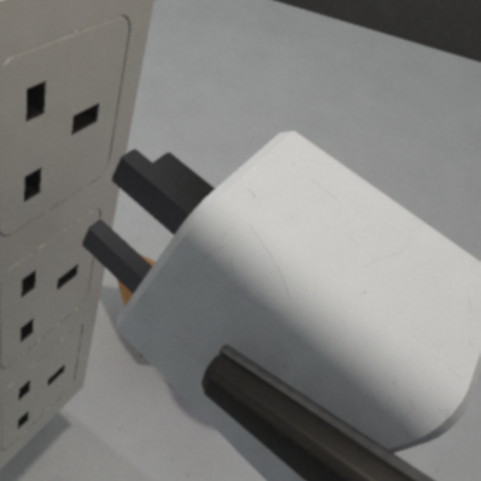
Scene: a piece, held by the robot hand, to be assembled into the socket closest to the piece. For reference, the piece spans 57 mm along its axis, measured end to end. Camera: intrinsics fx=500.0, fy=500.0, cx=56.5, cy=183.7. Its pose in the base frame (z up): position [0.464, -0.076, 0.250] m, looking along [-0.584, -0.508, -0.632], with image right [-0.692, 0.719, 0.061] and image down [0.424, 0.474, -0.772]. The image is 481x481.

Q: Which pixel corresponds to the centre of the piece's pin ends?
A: (133,179)

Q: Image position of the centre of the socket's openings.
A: (64,130)

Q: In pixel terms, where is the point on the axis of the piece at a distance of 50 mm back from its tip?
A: (344,359)

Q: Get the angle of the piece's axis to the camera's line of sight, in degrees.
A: 76°

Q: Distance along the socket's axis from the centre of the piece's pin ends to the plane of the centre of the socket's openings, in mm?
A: 20 mm

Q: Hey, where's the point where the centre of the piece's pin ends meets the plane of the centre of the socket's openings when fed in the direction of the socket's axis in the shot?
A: (62,137)

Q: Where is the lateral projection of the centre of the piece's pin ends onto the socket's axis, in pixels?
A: (135,171)

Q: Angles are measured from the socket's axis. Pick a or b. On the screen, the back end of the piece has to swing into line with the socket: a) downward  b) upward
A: b

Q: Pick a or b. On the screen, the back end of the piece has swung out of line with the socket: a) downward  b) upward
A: a

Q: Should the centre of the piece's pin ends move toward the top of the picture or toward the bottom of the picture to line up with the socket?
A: Up

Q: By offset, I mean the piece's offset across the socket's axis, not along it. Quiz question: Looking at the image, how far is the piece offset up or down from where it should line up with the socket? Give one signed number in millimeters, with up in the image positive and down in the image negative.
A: -2 mm

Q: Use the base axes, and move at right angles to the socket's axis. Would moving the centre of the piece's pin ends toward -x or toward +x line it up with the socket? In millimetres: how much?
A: 0 mm

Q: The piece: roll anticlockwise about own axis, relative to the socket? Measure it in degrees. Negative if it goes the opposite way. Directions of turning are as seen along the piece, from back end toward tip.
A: 1

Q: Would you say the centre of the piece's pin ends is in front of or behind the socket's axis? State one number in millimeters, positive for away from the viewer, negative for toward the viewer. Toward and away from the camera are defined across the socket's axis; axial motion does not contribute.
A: 1

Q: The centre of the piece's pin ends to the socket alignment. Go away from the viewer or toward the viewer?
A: Toward

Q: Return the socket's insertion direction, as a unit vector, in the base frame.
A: [0.00, -1.00, 0.00]

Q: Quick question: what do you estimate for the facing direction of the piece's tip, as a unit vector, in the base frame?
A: [0.01, -0.97, 0.23]

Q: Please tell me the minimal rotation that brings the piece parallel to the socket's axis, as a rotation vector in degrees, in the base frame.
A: [13, 0, 0]

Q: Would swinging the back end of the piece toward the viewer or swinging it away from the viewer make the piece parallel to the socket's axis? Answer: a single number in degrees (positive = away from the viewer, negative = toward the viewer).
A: -9

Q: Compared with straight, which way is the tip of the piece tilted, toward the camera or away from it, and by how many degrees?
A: Toward the camera, 9°
